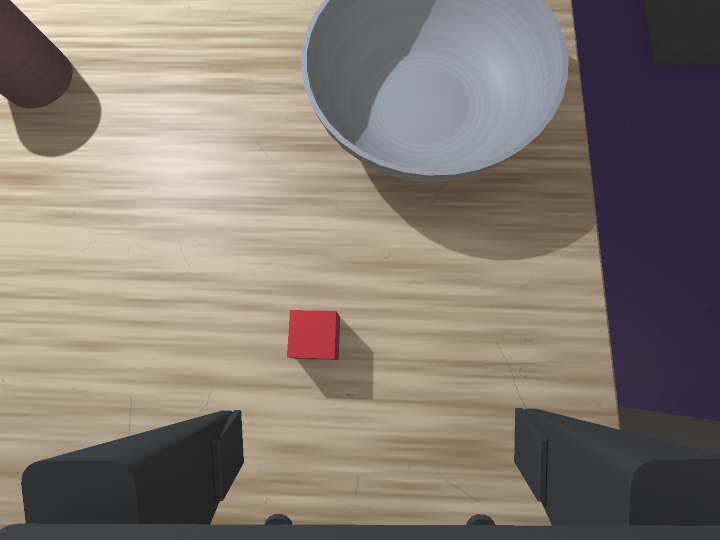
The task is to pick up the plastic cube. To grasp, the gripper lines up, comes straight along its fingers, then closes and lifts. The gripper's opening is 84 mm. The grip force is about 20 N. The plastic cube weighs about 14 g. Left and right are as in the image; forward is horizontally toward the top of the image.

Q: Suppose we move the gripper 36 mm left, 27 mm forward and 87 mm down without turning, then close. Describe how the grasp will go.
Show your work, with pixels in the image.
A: Open fingertips: (231, 357) and (386, 356)
Their height above the table: 17 mm
Way in: clear.
The fingers overlap it by 8 mm from their tips.
Width at the pads: 24 mm
Once gripped, the pads press on it head-on.
Weight: about 14 g
Center of mass: (315, 335)
The pads can hold that.
Answer: It's held firmly, and lifts cleanly.

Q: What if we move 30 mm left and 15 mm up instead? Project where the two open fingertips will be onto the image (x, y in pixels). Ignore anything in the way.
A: (119, 443) and (420, 442)

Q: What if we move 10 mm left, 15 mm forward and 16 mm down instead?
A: (231, 383) and (465, 381)

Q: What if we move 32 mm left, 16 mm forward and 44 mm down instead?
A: (204, 380) and (400, 378)

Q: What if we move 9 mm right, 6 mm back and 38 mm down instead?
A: (295, 436) and (507, 435)
